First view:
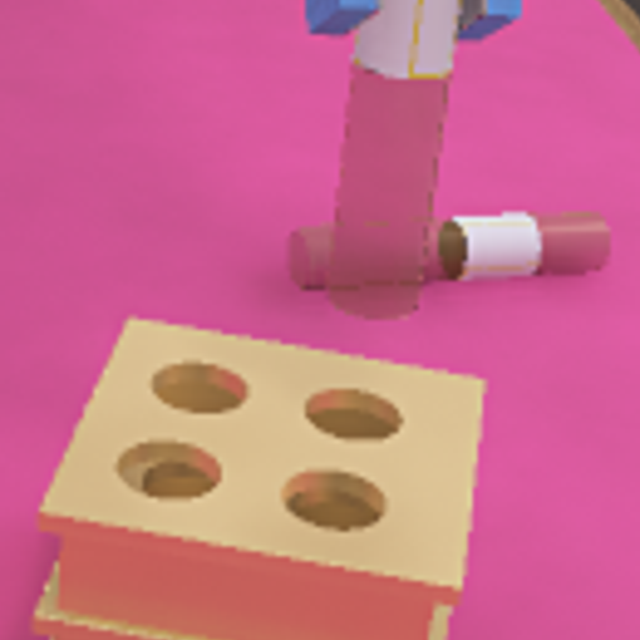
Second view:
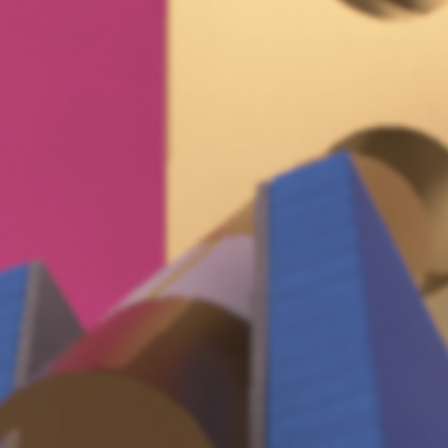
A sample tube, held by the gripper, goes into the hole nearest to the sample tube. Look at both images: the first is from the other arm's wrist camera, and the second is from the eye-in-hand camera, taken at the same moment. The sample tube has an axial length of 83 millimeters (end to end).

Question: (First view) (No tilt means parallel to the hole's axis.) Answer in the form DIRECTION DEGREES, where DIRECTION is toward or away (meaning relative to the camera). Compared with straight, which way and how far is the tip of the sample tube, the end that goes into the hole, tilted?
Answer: toward 4
